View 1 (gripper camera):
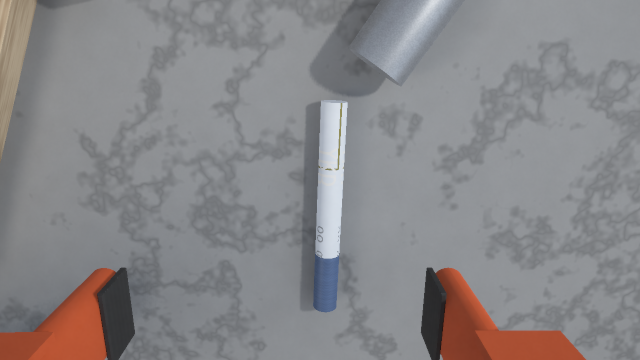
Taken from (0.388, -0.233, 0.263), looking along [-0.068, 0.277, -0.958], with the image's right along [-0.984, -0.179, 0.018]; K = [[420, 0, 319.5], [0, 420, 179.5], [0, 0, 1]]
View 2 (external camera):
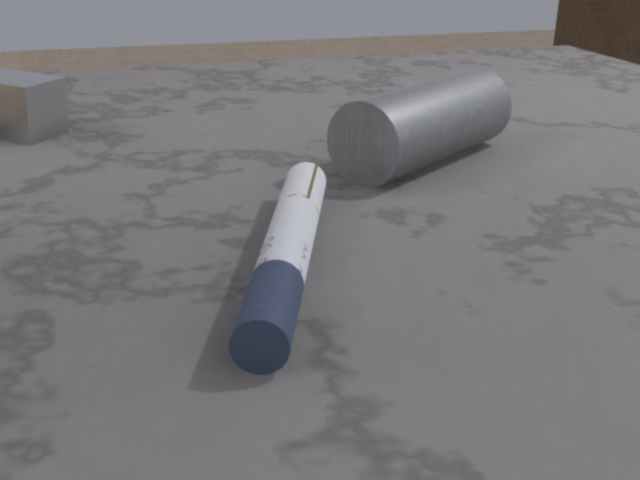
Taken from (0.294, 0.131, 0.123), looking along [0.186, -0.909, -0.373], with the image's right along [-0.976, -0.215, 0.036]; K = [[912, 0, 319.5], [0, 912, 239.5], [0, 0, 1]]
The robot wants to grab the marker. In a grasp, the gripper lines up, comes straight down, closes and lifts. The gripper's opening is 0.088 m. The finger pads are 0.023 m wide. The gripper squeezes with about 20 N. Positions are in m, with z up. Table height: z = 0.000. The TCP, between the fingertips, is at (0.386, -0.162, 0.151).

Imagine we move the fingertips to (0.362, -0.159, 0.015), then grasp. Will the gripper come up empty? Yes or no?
Yes

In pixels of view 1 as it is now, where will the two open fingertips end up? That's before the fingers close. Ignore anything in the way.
(262, 186) and (404, 186)

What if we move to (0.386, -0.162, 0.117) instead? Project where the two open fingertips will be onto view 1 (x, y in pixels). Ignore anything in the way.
(168, 250) and (400, 250)

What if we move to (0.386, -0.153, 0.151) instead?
(130, 324) and (416, 323)

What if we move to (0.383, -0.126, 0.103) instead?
(179, 309) and (381, 308)

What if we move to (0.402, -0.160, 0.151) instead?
(78, 298) and (372, 298)

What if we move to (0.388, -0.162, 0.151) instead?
(124, 299) and (416, 299)

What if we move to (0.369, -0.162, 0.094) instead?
(226, 232) and (428, 232)
